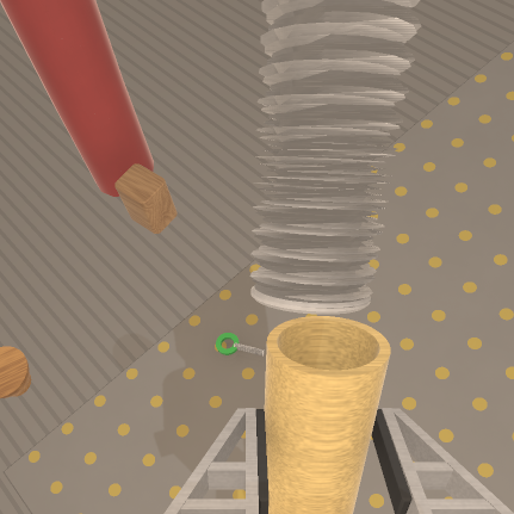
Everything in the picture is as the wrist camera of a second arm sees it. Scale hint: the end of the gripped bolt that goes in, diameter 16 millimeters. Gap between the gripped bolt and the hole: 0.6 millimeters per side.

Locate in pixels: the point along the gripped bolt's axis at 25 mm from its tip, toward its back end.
(336, 51)
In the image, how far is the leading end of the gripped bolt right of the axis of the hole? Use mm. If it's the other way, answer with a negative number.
-3.4
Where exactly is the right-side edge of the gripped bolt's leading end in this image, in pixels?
(366, 303)
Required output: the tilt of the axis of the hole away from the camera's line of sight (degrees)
62 deg
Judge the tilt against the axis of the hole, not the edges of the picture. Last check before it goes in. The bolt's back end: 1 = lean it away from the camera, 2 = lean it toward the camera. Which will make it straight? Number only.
2
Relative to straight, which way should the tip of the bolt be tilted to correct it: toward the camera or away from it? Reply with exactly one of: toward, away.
away
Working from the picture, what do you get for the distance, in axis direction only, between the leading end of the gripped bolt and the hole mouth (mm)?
13.3 mm
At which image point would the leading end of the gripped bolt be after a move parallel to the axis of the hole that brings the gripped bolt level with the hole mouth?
(301, 384)
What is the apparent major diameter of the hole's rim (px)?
103 px
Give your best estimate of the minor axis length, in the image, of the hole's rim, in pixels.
49 px
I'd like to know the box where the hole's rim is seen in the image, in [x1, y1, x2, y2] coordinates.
[277, 320, 379, 369]
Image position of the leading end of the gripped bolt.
(309, 299)
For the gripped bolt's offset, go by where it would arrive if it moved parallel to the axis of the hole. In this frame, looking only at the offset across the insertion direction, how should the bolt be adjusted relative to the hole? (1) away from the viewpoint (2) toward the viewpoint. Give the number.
1
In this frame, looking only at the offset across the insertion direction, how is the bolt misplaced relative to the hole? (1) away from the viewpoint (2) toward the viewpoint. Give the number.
2
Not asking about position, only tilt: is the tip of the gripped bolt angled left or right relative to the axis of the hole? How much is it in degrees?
0 deg
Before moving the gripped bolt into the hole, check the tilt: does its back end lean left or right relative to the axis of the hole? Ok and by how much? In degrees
0 deg
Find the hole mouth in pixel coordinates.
(327, 343)
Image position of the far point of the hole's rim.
(329, 320)
